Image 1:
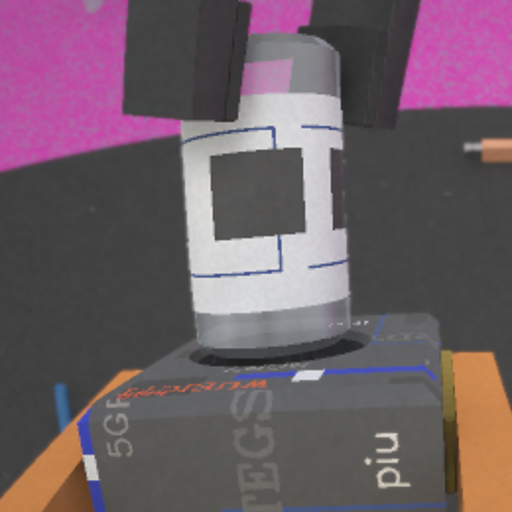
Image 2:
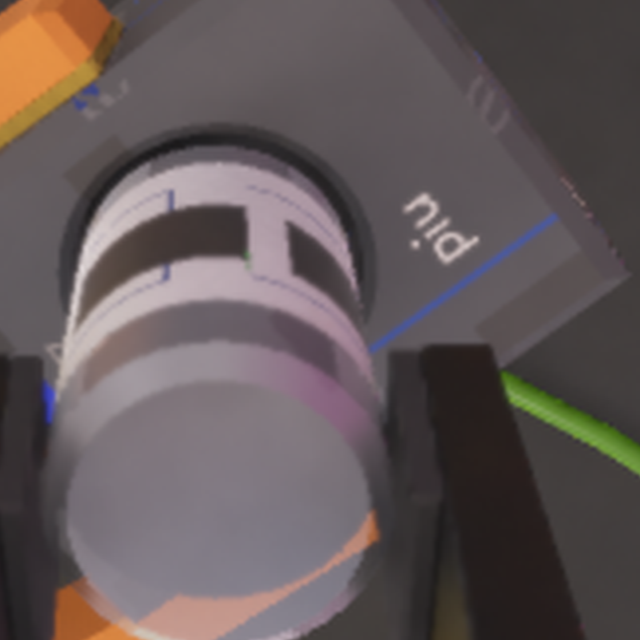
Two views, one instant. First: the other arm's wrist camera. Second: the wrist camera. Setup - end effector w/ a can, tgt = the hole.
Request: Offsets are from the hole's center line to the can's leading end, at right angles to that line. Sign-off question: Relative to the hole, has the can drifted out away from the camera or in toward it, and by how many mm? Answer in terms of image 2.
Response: In toward the camera, 1.1 mm
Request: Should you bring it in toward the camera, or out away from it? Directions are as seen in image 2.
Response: Out away from it
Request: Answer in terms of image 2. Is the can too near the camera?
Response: Yes
